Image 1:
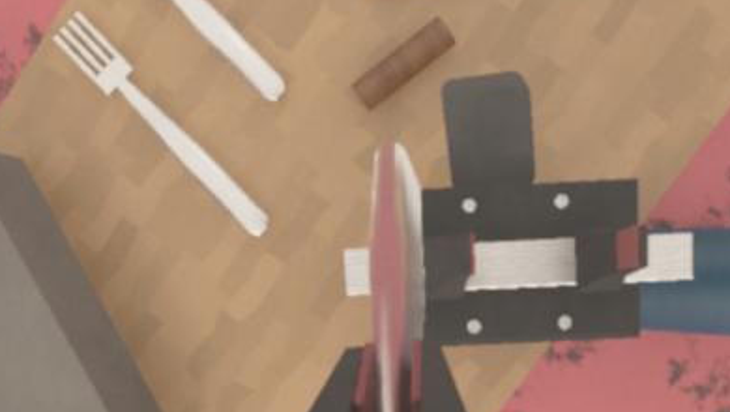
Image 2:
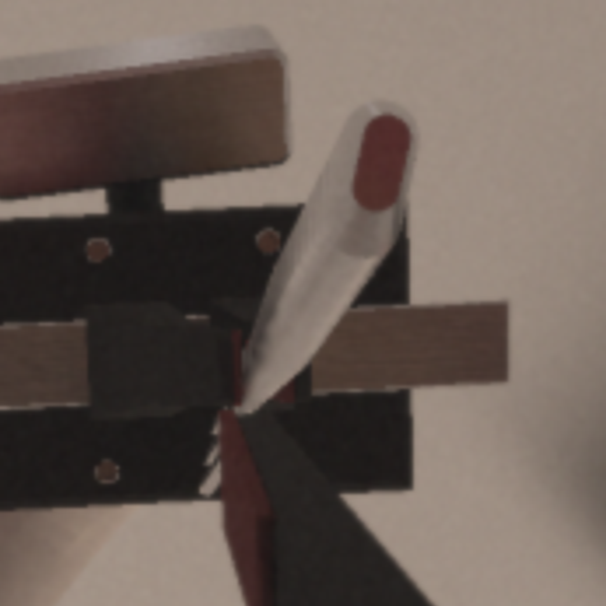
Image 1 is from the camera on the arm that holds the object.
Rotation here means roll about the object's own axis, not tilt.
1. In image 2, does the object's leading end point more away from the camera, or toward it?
toward
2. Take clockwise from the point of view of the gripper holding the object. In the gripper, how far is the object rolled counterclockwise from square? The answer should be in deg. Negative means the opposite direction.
16
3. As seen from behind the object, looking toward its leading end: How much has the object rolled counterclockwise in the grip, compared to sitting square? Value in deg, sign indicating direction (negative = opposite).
16
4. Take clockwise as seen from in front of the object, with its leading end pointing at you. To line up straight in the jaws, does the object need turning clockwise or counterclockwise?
counterclockwise
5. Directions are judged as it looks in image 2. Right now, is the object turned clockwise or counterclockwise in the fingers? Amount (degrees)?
clockwise, 16 deg
